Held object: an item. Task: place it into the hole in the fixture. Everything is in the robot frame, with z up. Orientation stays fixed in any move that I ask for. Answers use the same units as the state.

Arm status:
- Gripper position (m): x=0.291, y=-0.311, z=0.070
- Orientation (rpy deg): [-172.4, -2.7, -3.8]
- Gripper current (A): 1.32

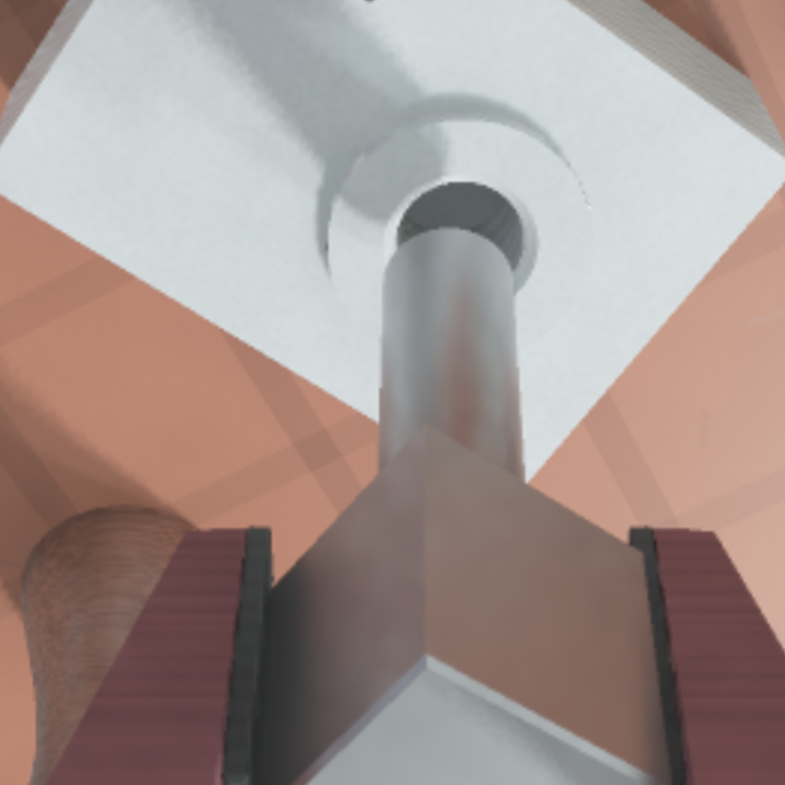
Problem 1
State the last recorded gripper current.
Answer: 1.32 A
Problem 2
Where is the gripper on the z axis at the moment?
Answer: 0.070 m
